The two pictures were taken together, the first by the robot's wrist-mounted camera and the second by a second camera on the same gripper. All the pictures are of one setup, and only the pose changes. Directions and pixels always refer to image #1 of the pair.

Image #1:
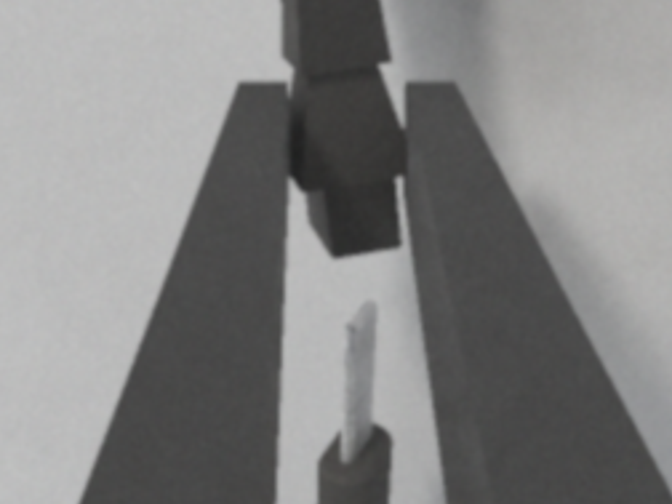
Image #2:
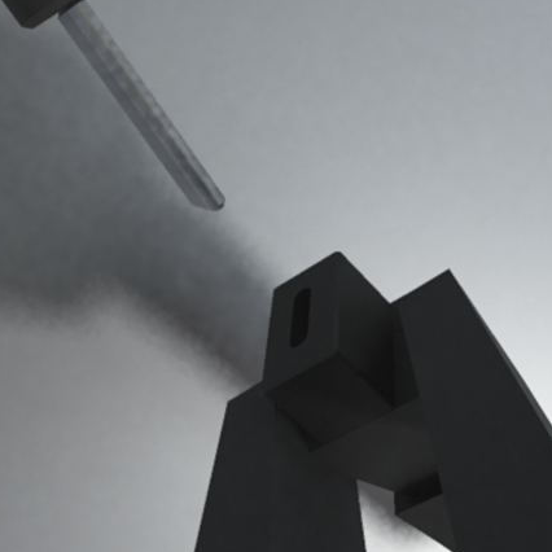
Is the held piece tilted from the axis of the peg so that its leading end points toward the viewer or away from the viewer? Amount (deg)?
toward, 9.4°

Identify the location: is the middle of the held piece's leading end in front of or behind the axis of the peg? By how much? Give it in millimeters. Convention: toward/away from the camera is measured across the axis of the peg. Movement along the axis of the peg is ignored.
in front, 2.6 mm
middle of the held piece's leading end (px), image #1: (353, 235)
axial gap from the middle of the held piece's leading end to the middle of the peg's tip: 12.2 mm

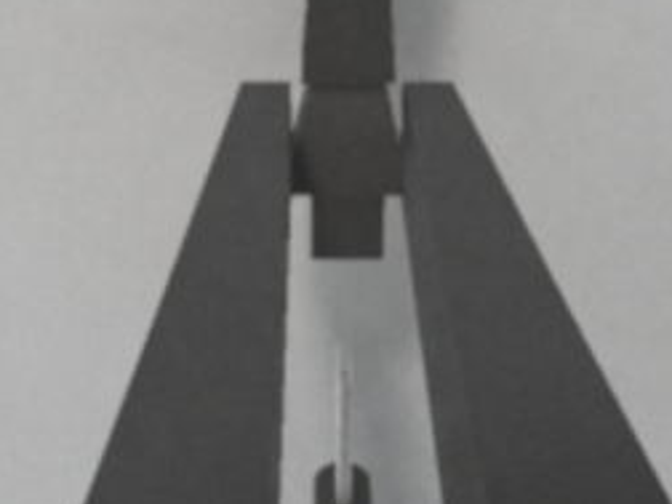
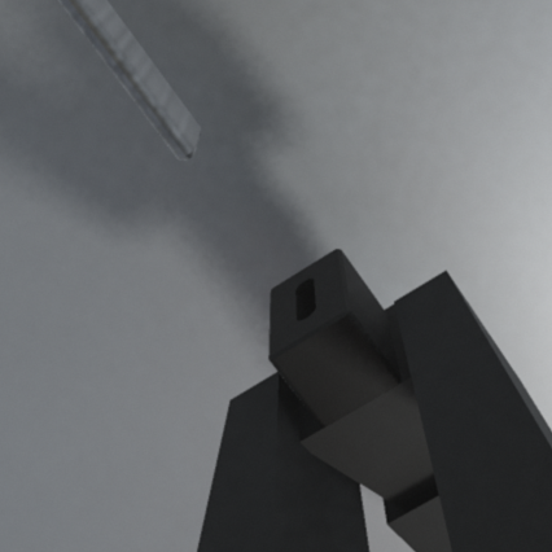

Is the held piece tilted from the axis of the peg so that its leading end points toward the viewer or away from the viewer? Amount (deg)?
0.0°

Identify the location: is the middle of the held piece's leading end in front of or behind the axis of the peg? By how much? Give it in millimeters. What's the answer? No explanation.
0.0 mm
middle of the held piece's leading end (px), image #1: (345, 232)
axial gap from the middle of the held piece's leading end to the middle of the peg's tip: 17.1 mm

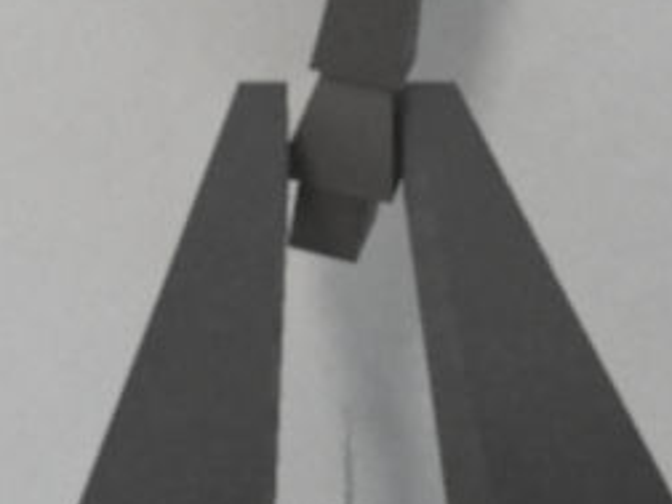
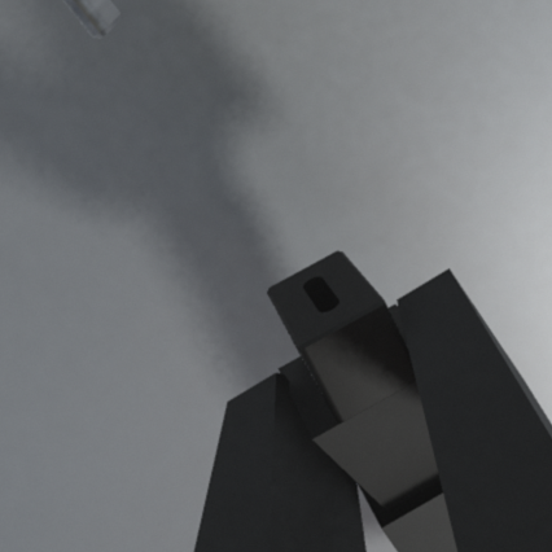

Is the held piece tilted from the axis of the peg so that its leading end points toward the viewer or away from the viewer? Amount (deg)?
toward, 1.7°

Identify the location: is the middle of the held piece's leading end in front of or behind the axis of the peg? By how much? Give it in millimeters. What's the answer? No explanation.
in front, 3.3 mm
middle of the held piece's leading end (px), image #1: (333, 232)
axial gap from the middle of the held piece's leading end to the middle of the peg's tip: 28.9 mm

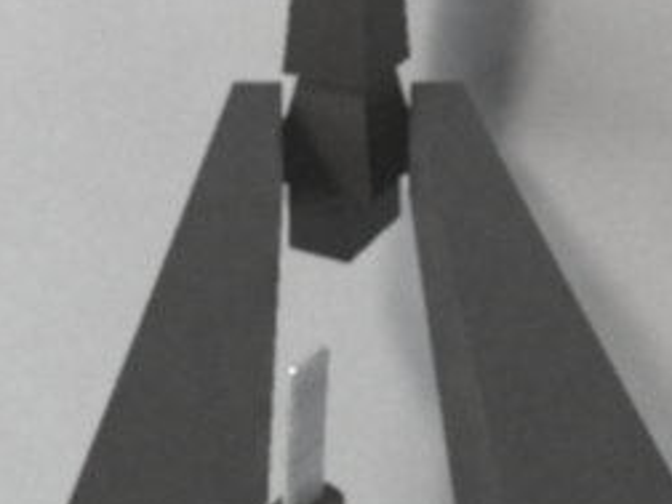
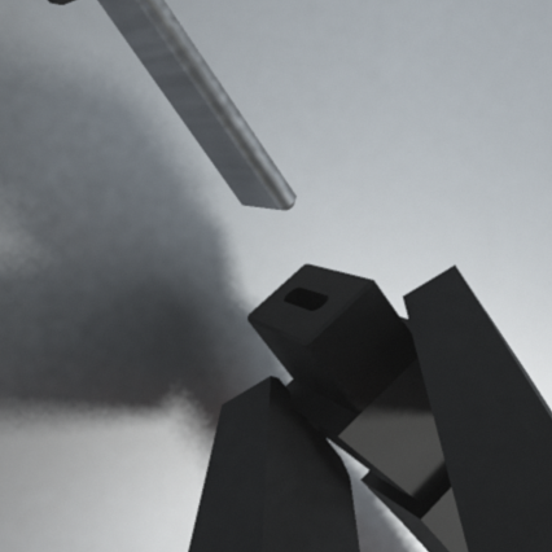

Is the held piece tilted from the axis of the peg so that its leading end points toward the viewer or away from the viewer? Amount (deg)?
away, 3.9°

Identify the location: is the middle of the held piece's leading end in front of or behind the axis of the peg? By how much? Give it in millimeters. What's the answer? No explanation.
behind, 7.6 mm
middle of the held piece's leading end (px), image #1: (345, 232)
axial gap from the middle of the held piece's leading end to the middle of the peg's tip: 12.3 mm

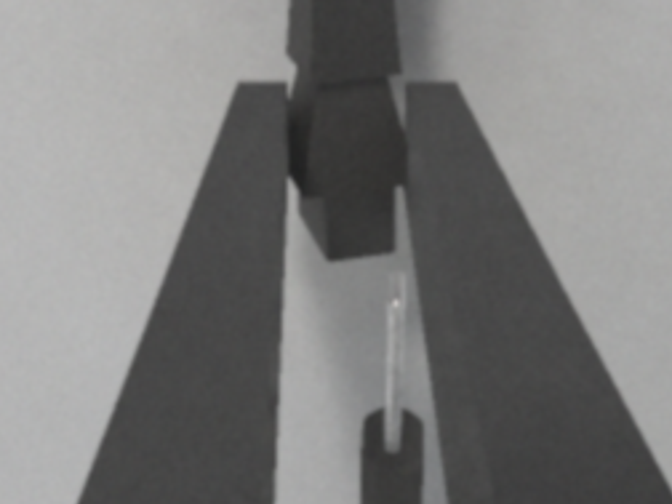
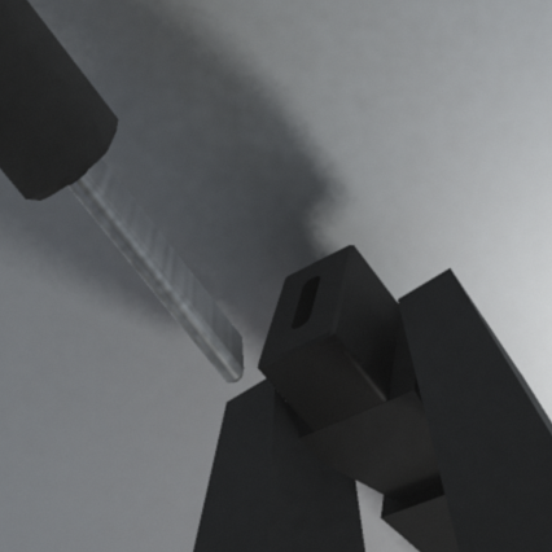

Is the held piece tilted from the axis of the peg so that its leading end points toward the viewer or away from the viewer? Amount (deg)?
toward, 2.1°

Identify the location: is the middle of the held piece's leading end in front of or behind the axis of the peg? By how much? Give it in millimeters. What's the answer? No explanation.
behind, 8.0 mm
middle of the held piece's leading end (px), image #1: (345, 233)
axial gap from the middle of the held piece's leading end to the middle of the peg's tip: 2.1 mm

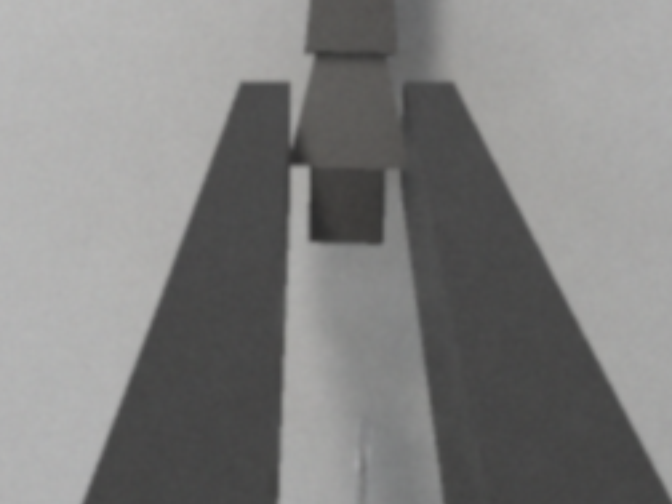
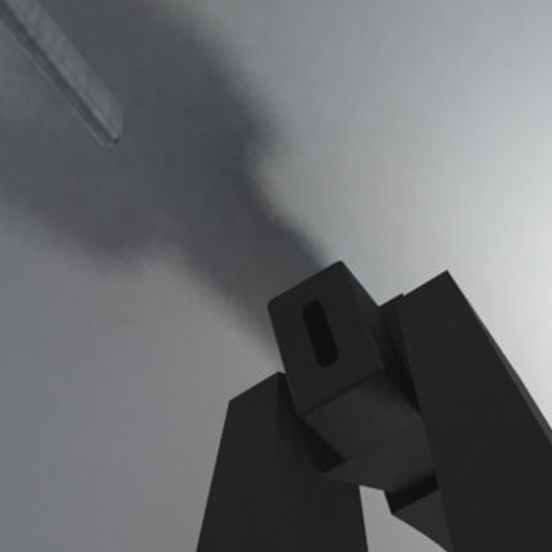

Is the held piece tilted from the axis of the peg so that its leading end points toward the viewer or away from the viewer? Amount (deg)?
toward, 15.3°

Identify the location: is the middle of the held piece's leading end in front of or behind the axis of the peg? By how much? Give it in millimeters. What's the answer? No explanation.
behind, 0.2 mm
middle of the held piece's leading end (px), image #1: (344, 237)
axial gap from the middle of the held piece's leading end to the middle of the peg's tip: 24.6 mm
